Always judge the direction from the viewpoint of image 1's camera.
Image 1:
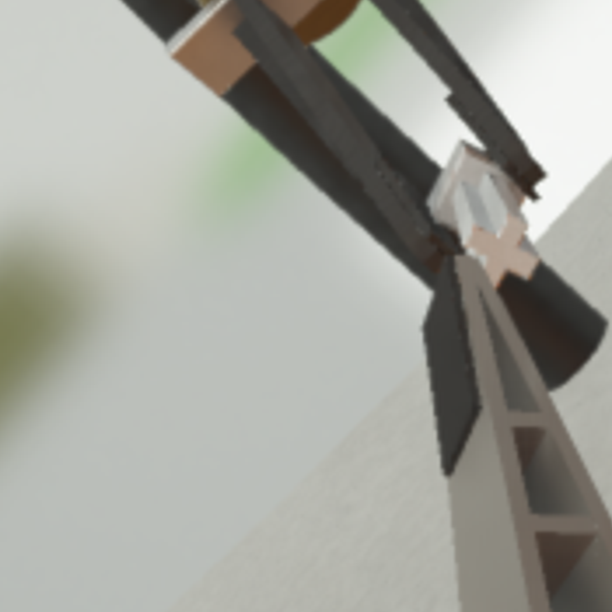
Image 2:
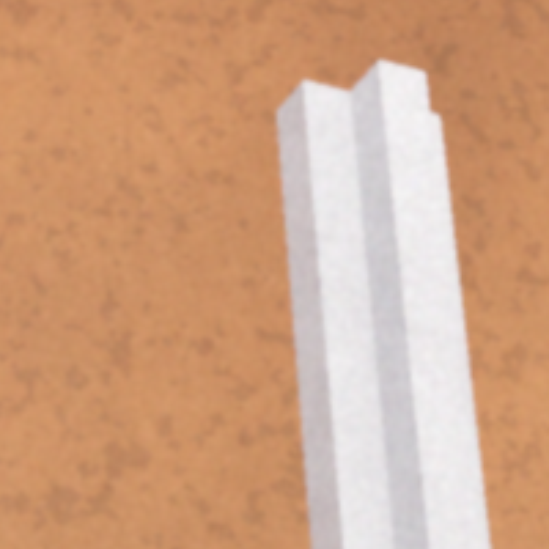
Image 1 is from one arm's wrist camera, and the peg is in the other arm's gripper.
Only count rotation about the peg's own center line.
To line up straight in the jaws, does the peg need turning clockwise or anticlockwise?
clockwise
